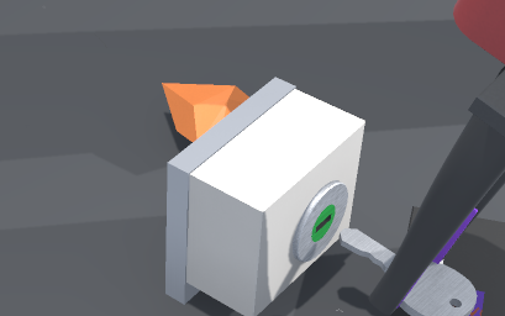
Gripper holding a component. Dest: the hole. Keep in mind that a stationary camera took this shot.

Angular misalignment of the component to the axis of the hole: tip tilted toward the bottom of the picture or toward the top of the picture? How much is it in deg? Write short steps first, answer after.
Tip at (341, 232)
50 mm back along its center line: (462, 311)
If it were straight, that would be at (469, 298)
The difference has a component of 15.3 px toward the bottom of the picture
At about 3.02 px/mm, that's 15.3 / 3.02 = 5.1 mm
Its back end leans asin(5.1 / 50) = 6° that way, so its tip points toward the top of the picture
Final answer: 6° up
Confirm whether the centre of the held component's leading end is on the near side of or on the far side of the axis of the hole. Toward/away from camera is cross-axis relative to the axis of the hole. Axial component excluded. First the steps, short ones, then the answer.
Tip at (341, 232), hole at (323, 223)
Gap along the axis ≈ 6.0 mm
Pushed straight in, it lands at (327, 225)
Its miss has a component of 4.4 px to the far side
Scale that way ≈ 1.02 px/mm
Offset = 4.4 / 1.02 = 4.3 mm
Final answer: far side
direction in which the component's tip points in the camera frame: [-0.69, -0.53, 0.48]
